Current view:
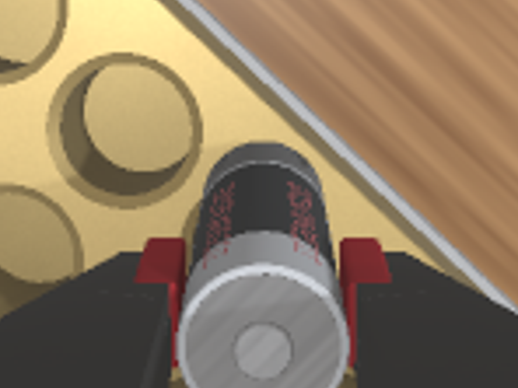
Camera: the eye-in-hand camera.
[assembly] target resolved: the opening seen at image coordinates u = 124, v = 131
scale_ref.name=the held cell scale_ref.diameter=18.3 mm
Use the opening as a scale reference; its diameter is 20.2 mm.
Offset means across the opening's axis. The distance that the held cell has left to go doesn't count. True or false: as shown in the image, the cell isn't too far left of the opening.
True
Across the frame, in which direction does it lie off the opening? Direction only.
right
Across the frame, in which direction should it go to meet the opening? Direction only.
left
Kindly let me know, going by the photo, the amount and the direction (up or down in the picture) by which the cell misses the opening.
Down, 10 mm
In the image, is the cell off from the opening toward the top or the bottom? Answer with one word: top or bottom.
bottom
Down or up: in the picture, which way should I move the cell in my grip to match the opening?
up
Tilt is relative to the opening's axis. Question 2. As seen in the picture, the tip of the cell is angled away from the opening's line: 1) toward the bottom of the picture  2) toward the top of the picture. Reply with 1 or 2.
2
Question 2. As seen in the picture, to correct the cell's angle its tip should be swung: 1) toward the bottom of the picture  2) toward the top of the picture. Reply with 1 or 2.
1
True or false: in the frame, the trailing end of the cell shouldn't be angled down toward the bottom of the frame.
True
